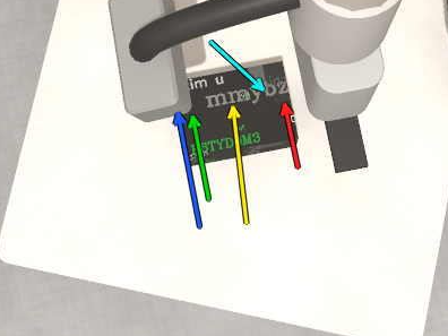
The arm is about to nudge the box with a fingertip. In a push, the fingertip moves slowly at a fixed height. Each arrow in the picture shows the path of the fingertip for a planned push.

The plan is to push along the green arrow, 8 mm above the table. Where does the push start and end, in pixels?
From (208, 199) to (192, 117)

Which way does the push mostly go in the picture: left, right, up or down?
up

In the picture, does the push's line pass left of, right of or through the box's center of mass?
Left of it

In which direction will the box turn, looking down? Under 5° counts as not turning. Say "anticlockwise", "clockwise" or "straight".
clockwise
